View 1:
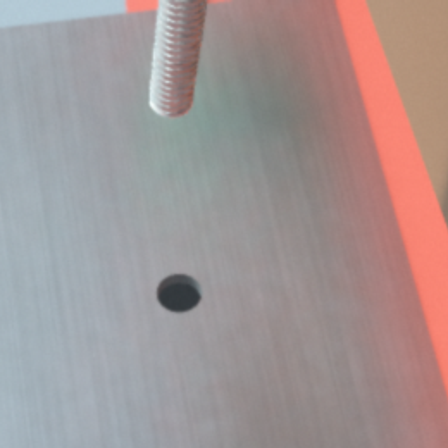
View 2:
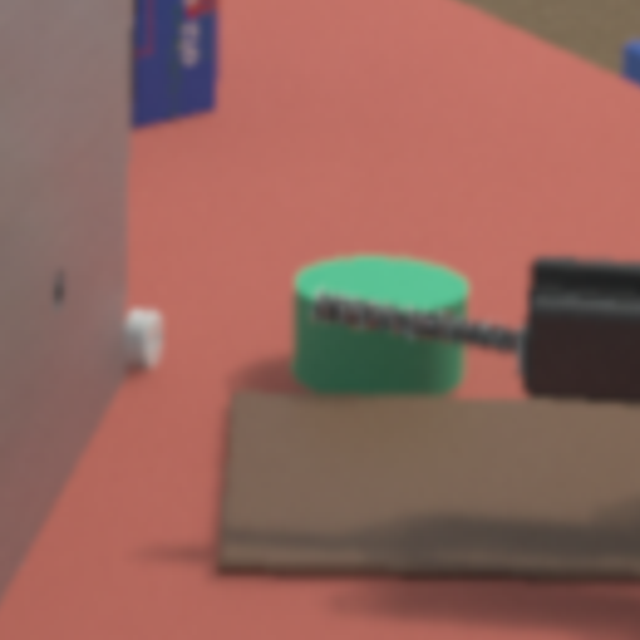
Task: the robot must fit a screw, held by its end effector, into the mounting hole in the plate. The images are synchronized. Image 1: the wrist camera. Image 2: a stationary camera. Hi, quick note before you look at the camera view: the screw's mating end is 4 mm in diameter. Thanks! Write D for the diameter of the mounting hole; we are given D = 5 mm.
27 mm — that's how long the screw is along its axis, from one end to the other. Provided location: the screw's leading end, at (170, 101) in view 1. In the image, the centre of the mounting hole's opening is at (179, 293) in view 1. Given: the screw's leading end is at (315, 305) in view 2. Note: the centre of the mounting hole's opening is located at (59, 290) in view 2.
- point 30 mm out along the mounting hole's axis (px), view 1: (171, 108)
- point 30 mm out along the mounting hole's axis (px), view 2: (321, 308)
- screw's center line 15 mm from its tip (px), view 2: (445, 328)
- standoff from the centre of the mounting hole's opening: 29.2 mm
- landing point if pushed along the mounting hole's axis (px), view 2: (61, 287)
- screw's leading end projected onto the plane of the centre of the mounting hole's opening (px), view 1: (178, 281)
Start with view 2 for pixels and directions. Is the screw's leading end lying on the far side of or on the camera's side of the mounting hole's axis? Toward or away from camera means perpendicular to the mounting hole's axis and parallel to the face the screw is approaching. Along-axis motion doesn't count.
far side
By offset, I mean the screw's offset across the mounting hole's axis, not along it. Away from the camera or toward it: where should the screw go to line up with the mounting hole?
Toward it
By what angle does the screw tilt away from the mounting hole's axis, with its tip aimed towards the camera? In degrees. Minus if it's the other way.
0
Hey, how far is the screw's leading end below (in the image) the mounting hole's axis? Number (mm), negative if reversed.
-0.3
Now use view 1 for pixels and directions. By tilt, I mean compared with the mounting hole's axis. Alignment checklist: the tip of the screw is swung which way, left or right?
left
